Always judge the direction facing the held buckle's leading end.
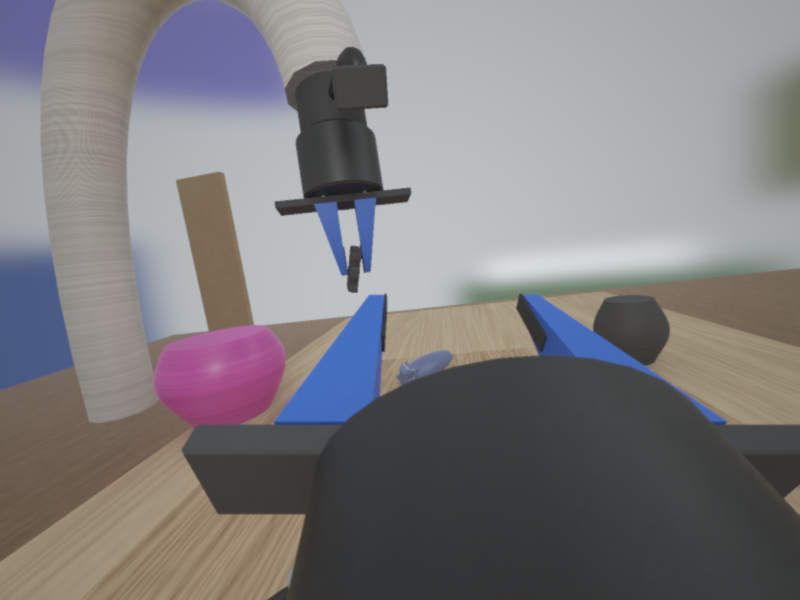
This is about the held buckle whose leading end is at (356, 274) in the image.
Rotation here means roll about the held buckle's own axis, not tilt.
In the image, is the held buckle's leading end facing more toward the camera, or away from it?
Toward
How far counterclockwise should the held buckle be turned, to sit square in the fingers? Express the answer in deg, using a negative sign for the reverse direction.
14
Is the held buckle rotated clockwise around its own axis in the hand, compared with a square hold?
Yes
